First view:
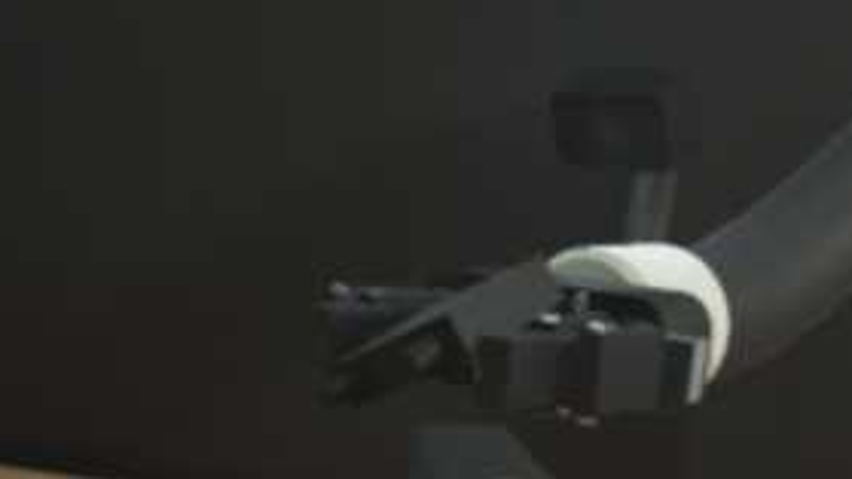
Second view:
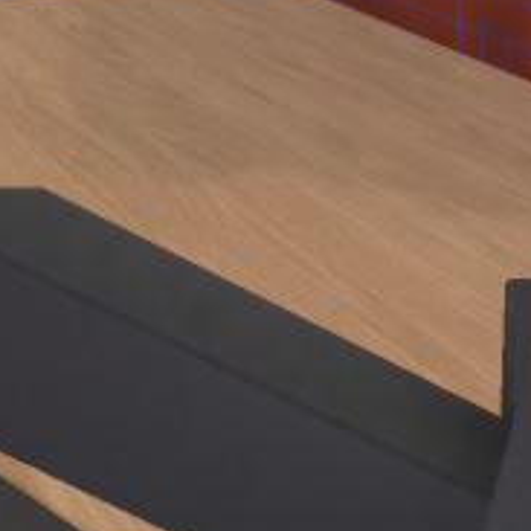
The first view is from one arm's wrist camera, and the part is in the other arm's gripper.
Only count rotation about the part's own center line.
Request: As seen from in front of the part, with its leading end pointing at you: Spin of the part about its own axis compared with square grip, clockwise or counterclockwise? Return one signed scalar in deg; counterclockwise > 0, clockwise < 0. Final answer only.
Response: +26

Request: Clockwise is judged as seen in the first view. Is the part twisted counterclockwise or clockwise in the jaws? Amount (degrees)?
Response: 26° counterclockwise

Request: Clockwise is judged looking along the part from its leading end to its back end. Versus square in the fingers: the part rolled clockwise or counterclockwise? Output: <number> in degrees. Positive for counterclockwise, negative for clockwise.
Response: +26
